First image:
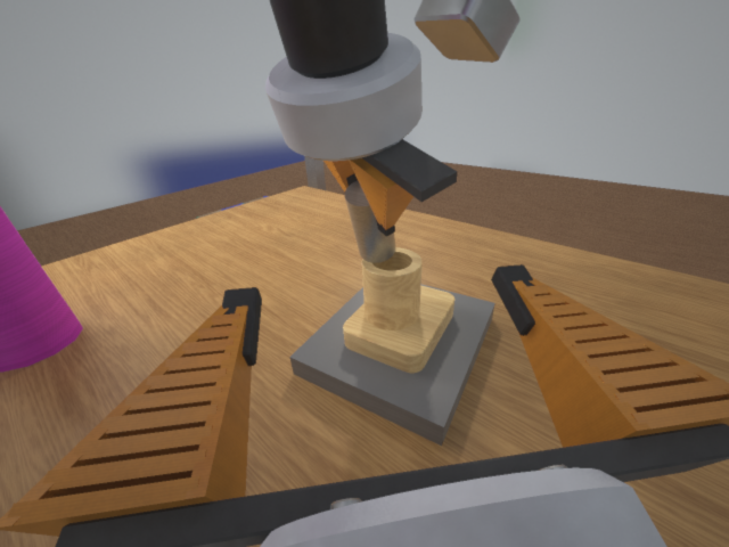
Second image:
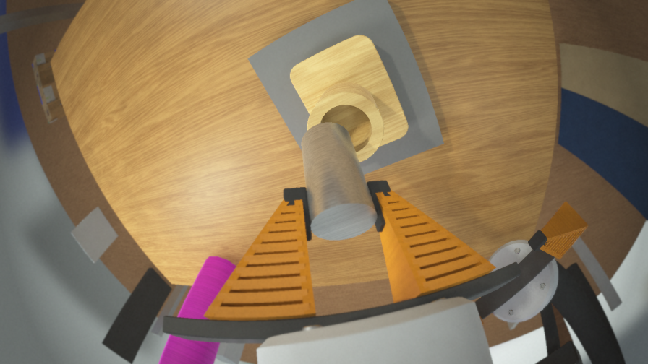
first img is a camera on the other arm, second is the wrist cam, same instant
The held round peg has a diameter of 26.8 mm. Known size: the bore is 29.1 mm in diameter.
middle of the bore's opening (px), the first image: (391,260)
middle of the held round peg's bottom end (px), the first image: (377,248)
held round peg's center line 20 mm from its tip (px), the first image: (373,228)
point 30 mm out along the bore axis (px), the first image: (391,220)
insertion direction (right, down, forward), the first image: [0.05, 0.86, 0.51]
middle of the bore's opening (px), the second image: (345,130)
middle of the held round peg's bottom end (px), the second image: (326,143)
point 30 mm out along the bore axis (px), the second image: (343,151)
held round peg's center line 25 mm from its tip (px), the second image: (333,176)
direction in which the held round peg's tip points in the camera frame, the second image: [-0.14, -0.73, 0.66]
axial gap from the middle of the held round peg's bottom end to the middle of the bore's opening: 7.0 mm
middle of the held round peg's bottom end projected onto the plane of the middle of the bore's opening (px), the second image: (327,138)
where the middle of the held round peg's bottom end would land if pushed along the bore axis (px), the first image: (377,257)
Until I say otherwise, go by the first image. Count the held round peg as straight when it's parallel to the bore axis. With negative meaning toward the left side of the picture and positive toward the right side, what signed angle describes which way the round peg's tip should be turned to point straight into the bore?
-6°
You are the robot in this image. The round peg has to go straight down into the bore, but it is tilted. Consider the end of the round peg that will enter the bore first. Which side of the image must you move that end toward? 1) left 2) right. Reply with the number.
1
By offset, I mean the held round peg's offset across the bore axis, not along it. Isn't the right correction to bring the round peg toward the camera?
Yes
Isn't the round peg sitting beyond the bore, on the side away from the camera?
Yes
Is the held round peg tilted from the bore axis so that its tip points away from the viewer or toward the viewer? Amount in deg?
away, 21°
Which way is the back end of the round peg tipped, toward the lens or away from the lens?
Toward the lens
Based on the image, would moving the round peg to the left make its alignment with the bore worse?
Yes
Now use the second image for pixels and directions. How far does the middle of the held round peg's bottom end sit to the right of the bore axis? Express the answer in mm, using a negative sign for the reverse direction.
-9.2
